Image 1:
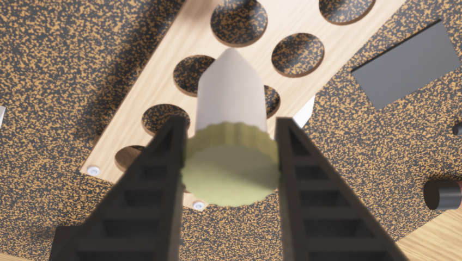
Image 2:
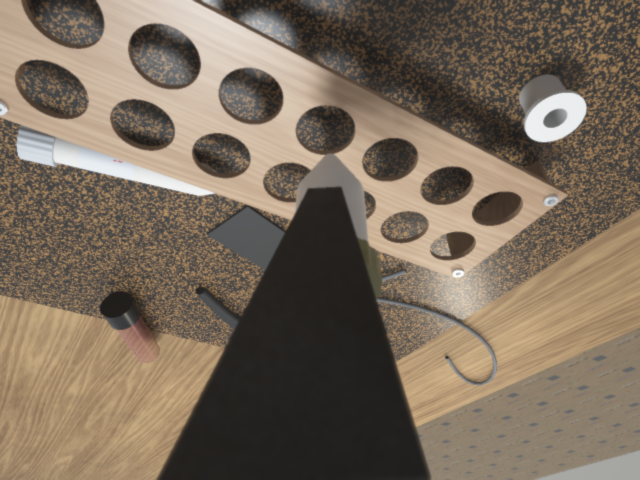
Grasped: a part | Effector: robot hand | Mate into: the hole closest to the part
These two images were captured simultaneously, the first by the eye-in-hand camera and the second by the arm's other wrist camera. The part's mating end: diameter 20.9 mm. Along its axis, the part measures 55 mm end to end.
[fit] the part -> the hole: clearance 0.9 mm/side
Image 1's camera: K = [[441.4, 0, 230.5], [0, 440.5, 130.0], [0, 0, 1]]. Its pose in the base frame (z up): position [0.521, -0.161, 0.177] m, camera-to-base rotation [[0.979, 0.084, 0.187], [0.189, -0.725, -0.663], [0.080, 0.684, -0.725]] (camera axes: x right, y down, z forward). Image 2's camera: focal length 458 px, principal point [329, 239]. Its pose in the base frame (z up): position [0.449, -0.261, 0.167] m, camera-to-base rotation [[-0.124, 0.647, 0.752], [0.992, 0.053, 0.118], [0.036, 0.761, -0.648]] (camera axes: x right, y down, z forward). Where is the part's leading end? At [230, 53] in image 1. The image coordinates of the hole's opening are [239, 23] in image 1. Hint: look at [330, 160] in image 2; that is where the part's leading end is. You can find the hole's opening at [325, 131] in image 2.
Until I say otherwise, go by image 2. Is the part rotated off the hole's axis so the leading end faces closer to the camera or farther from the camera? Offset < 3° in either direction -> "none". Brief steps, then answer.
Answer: Leading end at [330, 160]
10 mm back along its center line: [330, 178]
If it were straight, that would be at [331, 180]
The difference has a component of 1.8 px closer to the camera
At about 2.33 px/mm, that's 1.8 / 2.33 = 0.8 mm
Its tail end leans asin(0.8 / 10) = 5° that way, so its leading end points farther from the camera
Answer: farther
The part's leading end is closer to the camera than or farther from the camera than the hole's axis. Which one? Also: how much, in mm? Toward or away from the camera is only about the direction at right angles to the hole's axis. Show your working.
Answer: Image 2: leading end at [330, 160], hole at [325, 131]
Image 1: leading end at [230, 53], hole at [239, 23]
Let g be the gap along the axis, d the offset away from image 2's camera, and s the offset to the right in image 2
s ≈ 1.1 mm
In image 2 it looks 9.5 mm out along the axis: 0.59 g + 0.81 d = 9.5
In image 1 it looks -4.7 mm across the axis (right is positive): 0.98 d + 0.2 s = -4.7
Solving: g = 23.0 mm, d = -5.0 mm
Answer: closer, 5.0 mm
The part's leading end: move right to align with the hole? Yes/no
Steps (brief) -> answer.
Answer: Leading end at [330, 160], hole at [325, 131]
Gap along the axis ≈ 22.9 mm
Pushed straight in, it lands at [328, 119]
Its miss has a component of 3.0 px right
Scale that way ≈ 2.69 px/mm
Offset = 3.0 / 2.69 = 1.1 mm
Answer: no
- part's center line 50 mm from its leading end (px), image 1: [230, 162]
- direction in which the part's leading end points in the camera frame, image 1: [0.00, -0.71, 0.71]
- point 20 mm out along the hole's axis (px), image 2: [327, 166]
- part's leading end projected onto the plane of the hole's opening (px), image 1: [226, 20]
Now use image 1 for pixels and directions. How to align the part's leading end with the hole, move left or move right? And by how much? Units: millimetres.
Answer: right, 4.8 mm
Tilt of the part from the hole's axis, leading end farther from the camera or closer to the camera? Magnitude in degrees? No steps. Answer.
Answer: closer, 1°
